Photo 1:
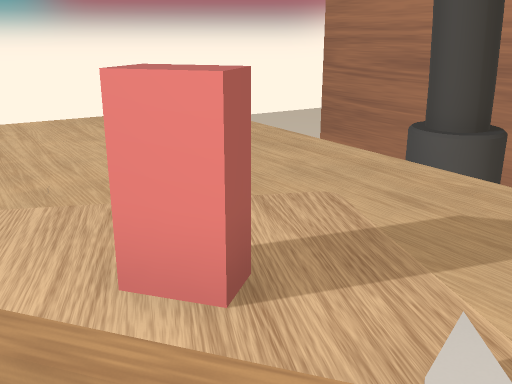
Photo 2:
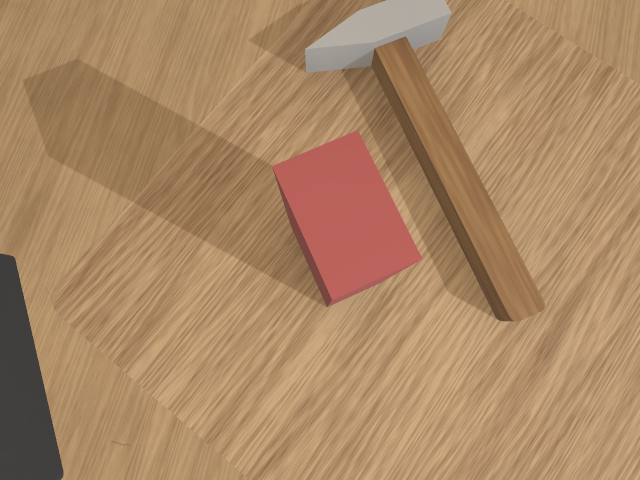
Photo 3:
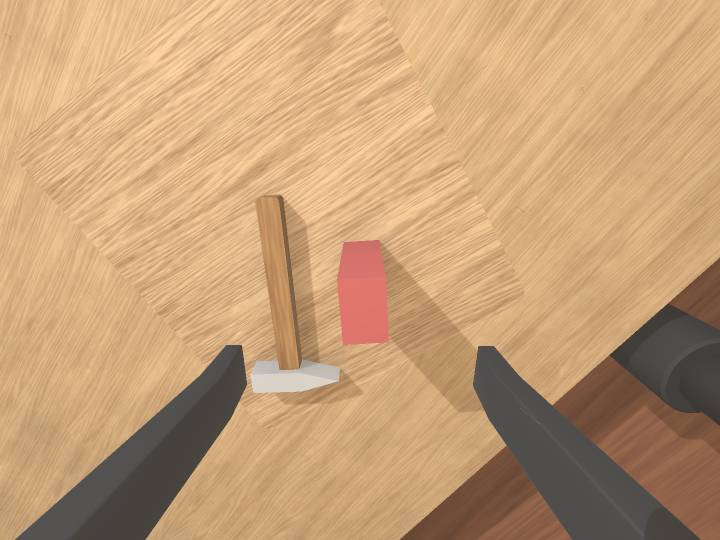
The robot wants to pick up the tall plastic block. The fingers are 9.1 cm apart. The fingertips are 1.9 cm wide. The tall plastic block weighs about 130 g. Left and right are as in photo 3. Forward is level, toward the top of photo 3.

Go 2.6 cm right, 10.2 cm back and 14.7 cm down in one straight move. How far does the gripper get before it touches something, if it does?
All the way
